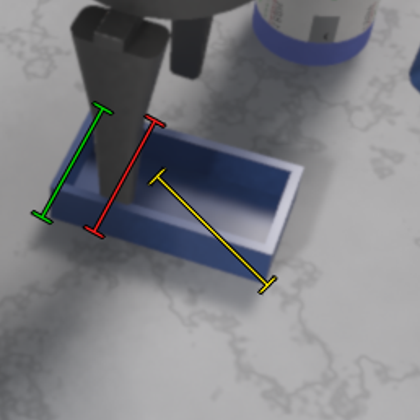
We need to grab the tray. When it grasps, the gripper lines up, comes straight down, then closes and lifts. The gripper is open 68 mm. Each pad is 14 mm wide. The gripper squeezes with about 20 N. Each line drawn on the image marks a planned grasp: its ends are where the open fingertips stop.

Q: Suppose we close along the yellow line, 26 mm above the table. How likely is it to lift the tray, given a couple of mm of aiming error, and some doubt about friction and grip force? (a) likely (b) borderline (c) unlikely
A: c
